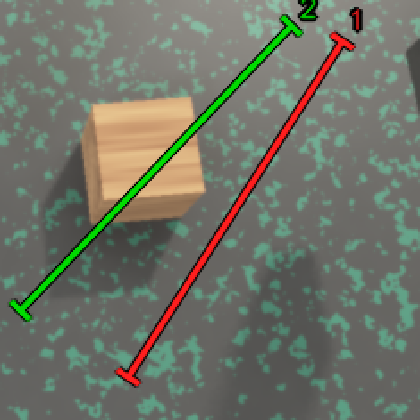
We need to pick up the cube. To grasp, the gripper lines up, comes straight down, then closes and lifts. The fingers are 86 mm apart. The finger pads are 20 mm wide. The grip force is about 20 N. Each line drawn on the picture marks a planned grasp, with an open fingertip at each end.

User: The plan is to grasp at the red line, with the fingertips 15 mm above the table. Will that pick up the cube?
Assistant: No
